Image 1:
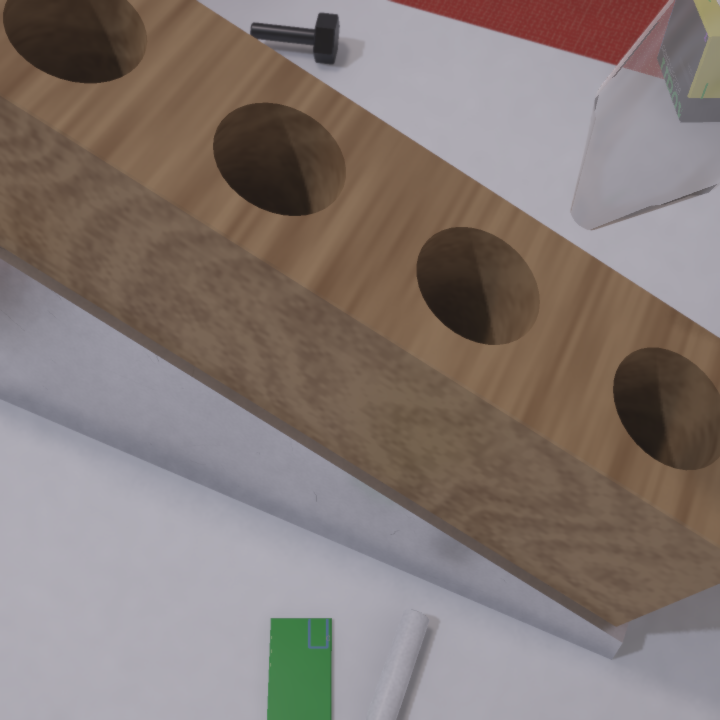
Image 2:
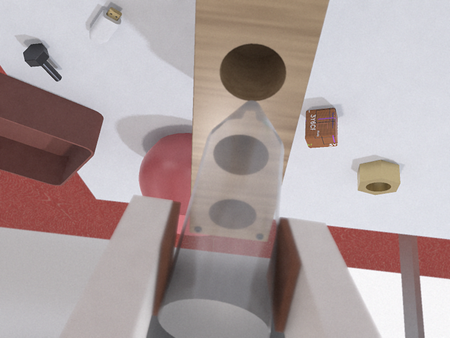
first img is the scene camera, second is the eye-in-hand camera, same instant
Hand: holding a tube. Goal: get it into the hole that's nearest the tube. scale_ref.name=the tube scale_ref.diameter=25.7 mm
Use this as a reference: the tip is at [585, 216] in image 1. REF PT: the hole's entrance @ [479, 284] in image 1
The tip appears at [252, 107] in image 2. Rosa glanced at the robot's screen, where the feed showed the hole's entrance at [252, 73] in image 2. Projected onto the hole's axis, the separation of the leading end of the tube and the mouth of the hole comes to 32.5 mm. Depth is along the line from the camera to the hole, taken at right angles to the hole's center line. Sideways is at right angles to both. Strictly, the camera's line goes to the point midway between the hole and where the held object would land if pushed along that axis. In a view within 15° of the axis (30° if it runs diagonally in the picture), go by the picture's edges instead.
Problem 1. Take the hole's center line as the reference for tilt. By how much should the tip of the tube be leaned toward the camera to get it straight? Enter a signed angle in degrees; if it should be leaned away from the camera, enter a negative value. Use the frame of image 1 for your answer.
-3°
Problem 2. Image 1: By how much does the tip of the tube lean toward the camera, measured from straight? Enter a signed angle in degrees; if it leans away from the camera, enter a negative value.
3°
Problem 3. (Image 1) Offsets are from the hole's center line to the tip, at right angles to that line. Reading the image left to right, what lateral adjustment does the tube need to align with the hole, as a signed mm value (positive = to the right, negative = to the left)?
-7 mm
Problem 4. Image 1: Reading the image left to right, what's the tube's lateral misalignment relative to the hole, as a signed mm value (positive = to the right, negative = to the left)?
+7 mm
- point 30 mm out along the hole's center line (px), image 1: [549, 203]
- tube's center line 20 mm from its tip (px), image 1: [649, 145]
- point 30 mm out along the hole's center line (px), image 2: [249, 117]
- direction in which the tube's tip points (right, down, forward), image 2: [0.15, -0.70, 0.70]
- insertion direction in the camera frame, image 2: [0.09, -0.71, 0.70]
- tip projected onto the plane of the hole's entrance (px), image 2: [255, 60]
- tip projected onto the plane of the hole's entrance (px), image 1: [504, 302]
